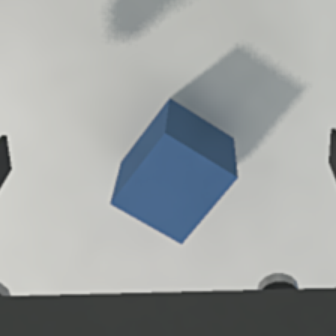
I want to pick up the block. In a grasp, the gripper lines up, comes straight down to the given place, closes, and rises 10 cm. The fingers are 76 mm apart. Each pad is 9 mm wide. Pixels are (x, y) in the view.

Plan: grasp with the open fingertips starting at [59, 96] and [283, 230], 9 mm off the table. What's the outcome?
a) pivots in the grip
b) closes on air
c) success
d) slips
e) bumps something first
c
